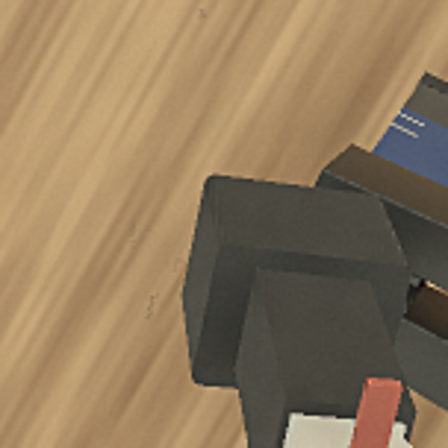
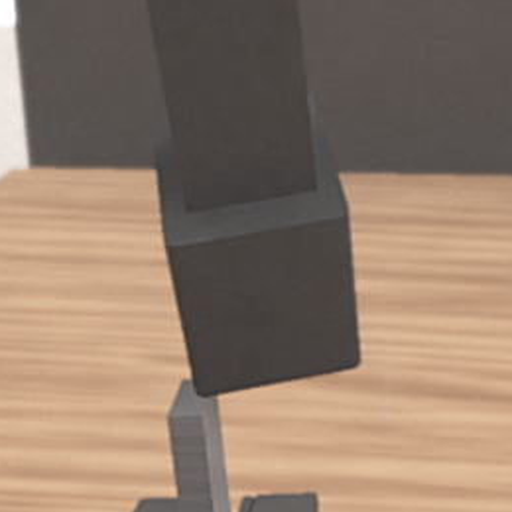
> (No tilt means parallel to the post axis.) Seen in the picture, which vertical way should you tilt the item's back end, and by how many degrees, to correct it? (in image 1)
Up, 7.6°
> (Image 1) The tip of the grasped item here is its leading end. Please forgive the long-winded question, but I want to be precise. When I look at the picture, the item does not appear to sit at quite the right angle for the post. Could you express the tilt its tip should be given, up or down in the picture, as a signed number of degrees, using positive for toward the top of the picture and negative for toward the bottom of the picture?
-7.6°
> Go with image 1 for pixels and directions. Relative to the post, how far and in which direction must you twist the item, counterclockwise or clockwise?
Twist it 13.0° clockwise.
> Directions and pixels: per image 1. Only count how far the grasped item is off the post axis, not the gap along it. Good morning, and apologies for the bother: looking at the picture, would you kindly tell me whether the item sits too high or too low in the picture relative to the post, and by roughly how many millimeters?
Too high, by 9.0 mm
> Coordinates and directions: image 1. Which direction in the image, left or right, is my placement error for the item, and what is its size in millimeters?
Left, 4.9 mm
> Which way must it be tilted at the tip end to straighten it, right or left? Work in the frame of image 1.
right
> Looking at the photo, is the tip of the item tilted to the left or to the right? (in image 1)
To the left.
